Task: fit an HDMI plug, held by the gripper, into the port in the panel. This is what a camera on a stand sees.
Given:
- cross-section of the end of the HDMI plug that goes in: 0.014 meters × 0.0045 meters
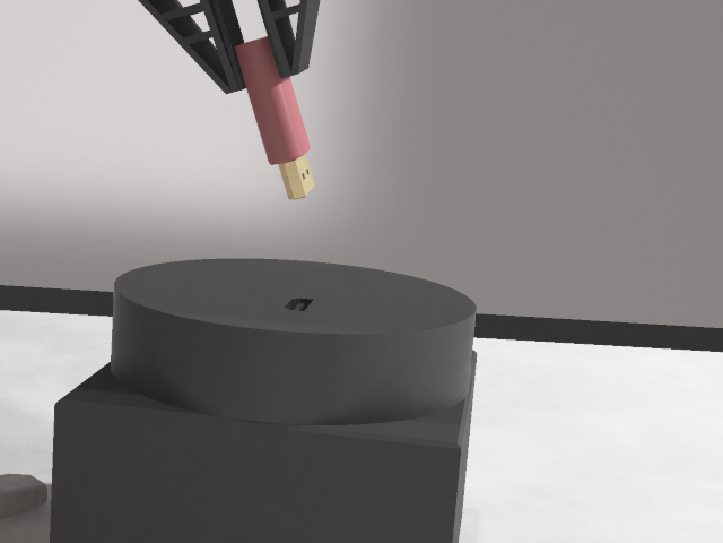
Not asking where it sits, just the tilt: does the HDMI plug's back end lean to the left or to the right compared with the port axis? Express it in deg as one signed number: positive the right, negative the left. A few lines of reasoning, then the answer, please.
Leading end at (301, 193)
30 mm back along its center line: (264, 68)
If it were straight, that would be at (310, 64)
The difference has a component of 45.4 px to the left
At about 4.37 px/mm, that's 45.4 / 4.37 = 10.4 mm
Its back end leans asin(10.4 / 30) = 20° that way, so its leading end points to the right
Answer: -20
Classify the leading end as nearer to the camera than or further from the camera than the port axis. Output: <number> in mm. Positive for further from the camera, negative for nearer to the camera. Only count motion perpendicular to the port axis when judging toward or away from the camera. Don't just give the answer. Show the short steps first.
Leading end at (301, 193), port at (298, 304)
Gap along the axis ≈ 27.5 mm
Pushed straight in, it lands at (293, 309)
Its miss has a component of 5.4 px nearer to the camera
Scale that way ≈ 0.87 px/mm
Offset = 5.4 / 0.87 = 6.2 mm
Answer: -6.2
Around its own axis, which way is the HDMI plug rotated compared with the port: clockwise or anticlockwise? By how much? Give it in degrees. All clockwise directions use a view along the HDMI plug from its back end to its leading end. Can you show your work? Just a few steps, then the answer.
Across its leading end, its midline runs from (292, 196) to (310, 191)
Matched to the port, that would run from (292, 196) to (310, 191)
So it's rolled about 0°
Answer: 0 degrees
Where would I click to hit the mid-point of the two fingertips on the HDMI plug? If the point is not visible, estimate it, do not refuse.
(268, 81)
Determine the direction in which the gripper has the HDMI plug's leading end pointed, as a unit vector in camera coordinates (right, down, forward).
[0.27, 0.94, 0.20]
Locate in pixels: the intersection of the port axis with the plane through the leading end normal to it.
(306, 191)
